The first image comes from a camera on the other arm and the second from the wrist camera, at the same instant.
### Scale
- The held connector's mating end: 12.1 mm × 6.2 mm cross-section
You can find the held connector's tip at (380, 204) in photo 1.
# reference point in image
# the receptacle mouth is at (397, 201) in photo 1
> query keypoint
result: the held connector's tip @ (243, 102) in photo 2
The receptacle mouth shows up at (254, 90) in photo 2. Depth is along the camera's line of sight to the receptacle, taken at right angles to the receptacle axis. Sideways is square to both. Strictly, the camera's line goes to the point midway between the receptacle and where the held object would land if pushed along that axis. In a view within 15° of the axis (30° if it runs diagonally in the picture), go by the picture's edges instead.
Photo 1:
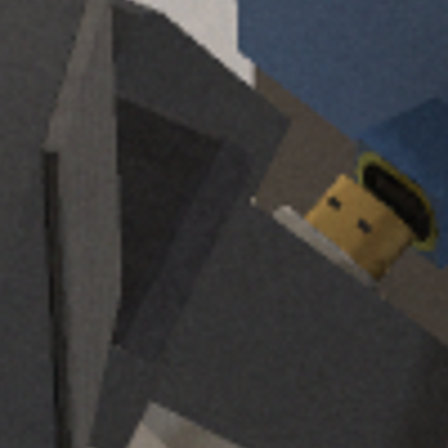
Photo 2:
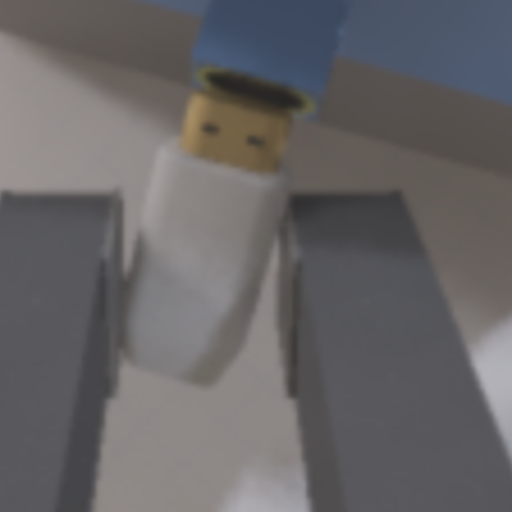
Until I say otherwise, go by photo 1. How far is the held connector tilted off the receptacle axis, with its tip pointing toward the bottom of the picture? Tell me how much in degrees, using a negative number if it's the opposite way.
-23
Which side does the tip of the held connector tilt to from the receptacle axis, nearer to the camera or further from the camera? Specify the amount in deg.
nearer, 24°
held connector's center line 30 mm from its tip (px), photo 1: (199, 412)
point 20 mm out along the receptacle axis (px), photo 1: (252, 272)
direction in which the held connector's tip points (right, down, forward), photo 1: [0.66, -0.71, 0.25]
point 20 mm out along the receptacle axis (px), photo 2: (202, 250)
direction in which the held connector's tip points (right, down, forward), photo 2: [0.24, -0.95, -0.19]
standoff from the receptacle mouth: 2 mm
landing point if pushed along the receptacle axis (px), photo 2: (247, 89)
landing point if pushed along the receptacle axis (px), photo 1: (392, 198)
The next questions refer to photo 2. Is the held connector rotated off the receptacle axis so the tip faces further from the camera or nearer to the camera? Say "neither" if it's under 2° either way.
nearer
